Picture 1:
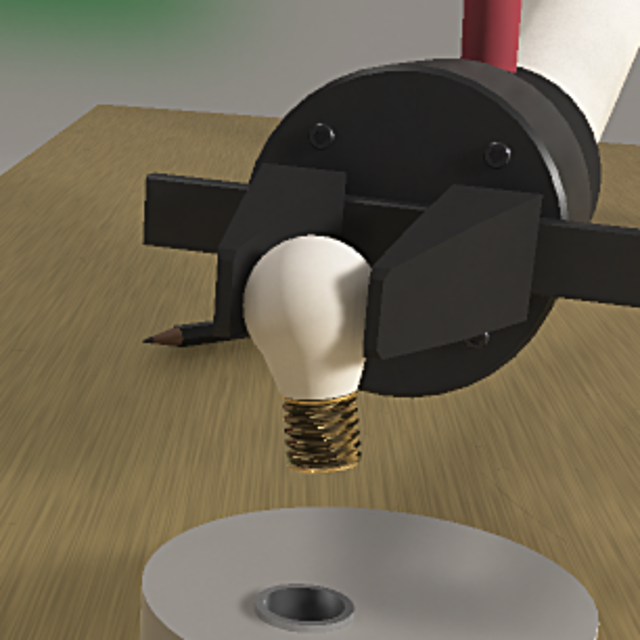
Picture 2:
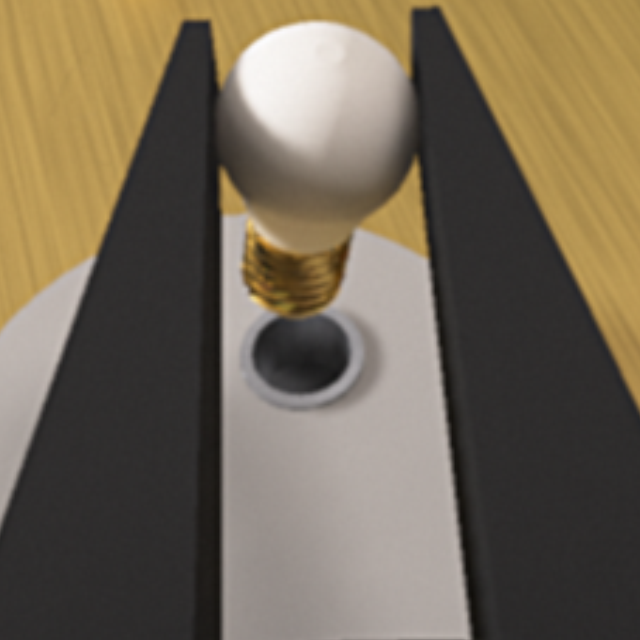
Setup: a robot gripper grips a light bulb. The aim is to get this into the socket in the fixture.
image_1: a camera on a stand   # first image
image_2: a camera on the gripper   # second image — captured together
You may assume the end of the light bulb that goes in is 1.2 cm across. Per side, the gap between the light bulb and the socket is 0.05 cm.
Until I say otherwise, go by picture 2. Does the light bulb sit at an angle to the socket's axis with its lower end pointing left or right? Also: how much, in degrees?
9° left

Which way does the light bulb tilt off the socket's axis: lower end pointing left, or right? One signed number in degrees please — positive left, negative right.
9

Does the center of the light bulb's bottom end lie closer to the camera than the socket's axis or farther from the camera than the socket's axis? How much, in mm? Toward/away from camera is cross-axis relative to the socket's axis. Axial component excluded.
4.9 mm closer

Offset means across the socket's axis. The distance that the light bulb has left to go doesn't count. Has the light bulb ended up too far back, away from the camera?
No

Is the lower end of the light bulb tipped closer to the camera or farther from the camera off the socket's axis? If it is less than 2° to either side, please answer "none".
none

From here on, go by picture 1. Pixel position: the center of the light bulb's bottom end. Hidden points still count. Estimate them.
(324, 463)

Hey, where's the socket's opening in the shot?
(304, 604)

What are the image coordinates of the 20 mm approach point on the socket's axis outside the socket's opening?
(313, 486)

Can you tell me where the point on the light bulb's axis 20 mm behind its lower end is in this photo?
(314, 339)

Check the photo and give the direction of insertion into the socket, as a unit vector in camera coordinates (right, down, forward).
[-0.07, 0.95, 0.32]

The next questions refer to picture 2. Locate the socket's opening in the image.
(301, 351)

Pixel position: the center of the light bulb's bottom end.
(291, 277)

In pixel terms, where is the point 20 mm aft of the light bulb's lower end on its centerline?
(311, 160)

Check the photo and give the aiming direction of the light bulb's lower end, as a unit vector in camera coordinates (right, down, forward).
[-0.11, 0.71, 0.70]

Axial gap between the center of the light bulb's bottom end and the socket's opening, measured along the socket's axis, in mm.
22.2 mm

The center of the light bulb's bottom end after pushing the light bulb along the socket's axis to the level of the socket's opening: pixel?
(300, 384)

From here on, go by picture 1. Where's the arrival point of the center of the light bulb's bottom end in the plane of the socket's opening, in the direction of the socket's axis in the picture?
(313, 592)

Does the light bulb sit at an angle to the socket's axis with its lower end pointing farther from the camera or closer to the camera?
Closer

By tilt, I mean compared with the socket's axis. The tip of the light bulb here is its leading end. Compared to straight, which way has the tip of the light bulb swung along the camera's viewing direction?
Toward the camera

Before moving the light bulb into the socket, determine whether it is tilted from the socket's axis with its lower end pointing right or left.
Right
